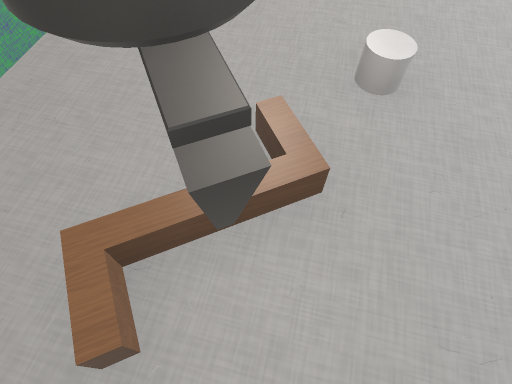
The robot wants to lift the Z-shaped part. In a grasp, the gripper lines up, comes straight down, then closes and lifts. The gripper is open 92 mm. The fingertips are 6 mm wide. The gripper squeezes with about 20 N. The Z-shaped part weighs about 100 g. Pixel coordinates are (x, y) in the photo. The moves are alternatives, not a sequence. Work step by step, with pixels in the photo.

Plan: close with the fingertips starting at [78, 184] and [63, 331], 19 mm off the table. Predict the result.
Way in: clear.
The fingers overlap it by 11 mm from their tips.
They only catch its edge, so the first finger pushes it aside.
Answer: A finger catches its edge, and pushes it aside.

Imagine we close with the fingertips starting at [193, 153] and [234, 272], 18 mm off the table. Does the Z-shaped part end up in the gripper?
Way in: clear.
The fingers overlap it by 12 mm from their tips.
Width at the pads: 20 mm
Once gripped, the pads press on it head-on.
Weight: about 100 g
Center of mass: [206, 209], 3 mm horizontally from the middle of where it's gripped
The pads can hold that.
Answer: Yes

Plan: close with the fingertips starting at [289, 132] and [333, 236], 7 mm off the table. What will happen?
Way in: a finger hits the Z-shaped part at [288, 110].
Answer: A finger hits the Z-shaped part on the way in.

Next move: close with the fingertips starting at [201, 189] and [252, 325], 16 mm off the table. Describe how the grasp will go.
Way in: clear.
The fingers overlap it by 15 mm from their tips.
Width at the pads: 20 mm
Once gripped, the pads press on it head-on.
Weight: about 100 g
Center of mass: [206, 209], 1 mm horizontally from the middle of where it's gripped
The pads can hold that.
Answer: It's held firmly, and lifts cleanly.

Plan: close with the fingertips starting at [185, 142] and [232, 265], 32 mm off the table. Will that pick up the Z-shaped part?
Way in: clear.
Between the pads: nothing. They close 2 mm short of it.
Answer: No.

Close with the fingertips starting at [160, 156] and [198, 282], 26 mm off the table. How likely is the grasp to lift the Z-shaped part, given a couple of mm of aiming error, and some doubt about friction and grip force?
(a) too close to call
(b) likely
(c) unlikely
Way in: clear.
The fingers overlap it by 4 mm from their tips.
Width at the pads: 20 mm
Once gripped, the pads press on it head-on.
Weight: about 100 g
Center of mass: [206, 209], 18 mm horizontally from the middle of where it's gripped
The pads can hold that.
Answer: b
